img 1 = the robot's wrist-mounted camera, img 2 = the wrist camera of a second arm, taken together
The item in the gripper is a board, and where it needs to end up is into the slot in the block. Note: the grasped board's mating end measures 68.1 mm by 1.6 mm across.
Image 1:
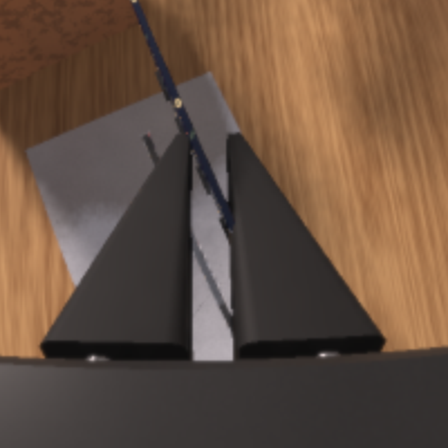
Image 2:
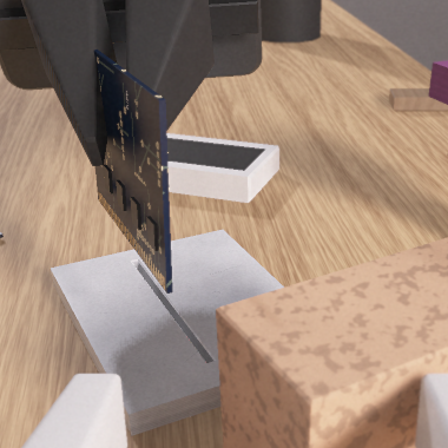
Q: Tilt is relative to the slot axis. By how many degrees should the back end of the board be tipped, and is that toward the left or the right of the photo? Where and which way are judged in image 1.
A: 3°, toward the right.
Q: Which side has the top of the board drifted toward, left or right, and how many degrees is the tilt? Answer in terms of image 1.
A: Left, 3°
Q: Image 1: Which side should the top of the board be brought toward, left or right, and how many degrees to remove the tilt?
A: Right, 3°
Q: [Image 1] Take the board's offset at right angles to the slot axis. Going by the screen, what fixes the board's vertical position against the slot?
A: Bring it lower
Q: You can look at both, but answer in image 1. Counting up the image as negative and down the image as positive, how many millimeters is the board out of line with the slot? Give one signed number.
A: -6.1 mm
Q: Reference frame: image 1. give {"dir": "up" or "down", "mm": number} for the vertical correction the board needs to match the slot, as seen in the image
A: {"dir": "down", "mm": 6.1}
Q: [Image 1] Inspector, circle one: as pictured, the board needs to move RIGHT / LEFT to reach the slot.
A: Left
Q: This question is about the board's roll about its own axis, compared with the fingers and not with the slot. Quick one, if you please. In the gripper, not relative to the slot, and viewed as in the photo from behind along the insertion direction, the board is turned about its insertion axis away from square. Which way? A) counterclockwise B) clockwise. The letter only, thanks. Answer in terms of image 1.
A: A
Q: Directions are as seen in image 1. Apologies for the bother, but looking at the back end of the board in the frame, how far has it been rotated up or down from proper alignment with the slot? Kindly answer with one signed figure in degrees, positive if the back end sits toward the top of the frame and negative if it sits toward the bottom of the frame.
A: -2°
